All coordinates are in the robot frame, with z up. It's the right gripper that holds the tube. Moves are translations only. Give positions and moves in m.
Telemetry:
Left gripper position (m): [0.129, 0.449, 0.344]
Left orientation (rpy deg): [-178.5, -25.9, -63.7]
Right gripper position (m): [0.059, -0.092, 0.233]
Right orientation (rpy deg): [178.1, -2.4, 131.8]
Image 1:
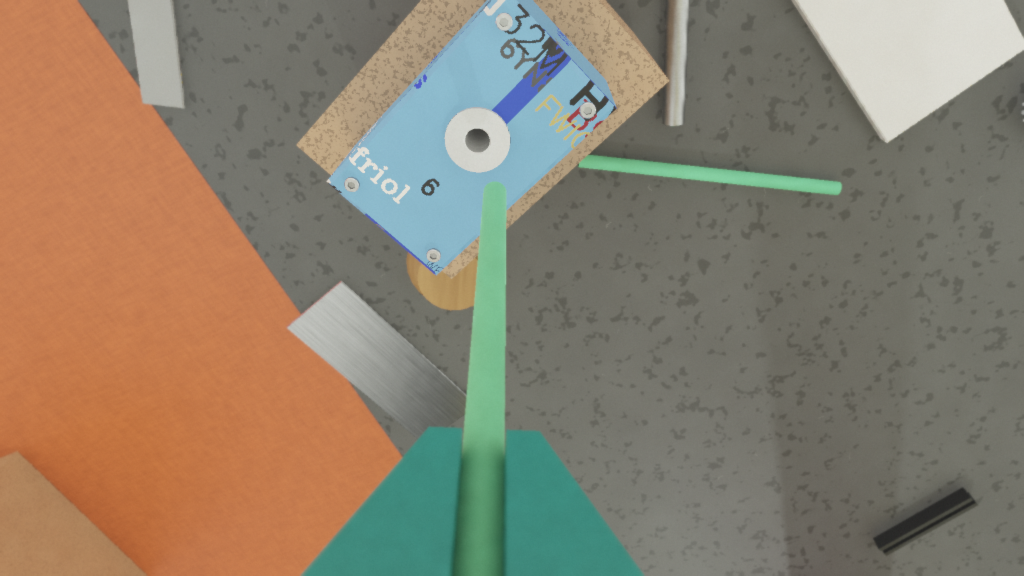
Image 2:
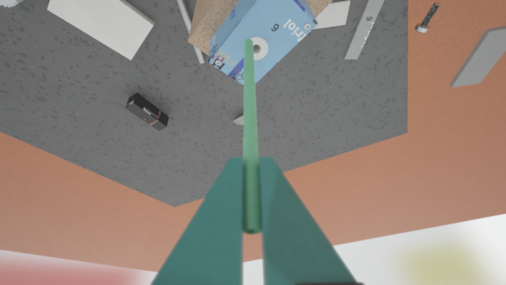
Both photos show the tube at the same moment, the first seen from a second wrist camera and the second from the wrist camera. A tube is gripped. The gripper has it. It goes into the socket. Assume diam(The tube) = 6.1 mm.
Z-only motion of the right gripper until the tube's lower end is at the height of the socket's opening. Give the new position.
[0.059, -0.092, 0.223]
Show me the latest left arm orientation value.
[-178.5, -25.9, -63.7]
